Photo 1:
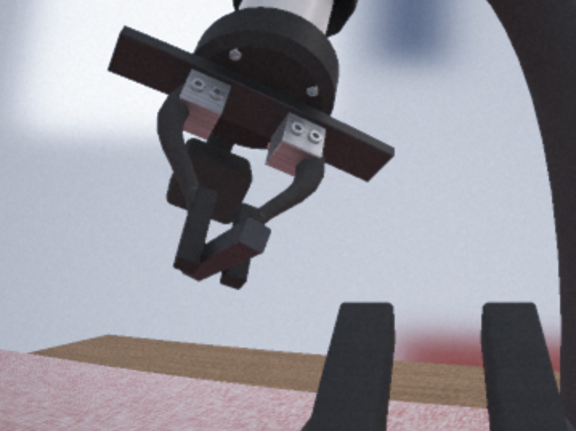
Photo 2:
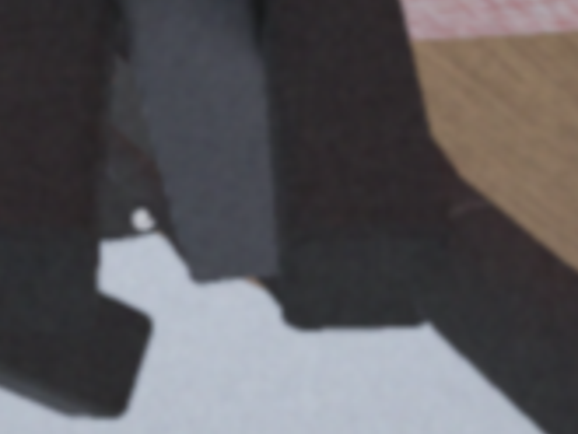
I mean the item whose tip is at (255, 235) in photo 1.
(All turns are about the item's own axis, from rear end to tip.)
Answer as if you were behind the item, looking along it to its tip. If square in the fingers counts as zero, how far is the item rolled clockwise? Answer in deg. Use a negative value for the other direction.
-6
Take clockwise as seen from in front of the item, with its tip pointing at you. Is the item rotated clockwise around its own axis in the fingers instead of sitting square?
yes
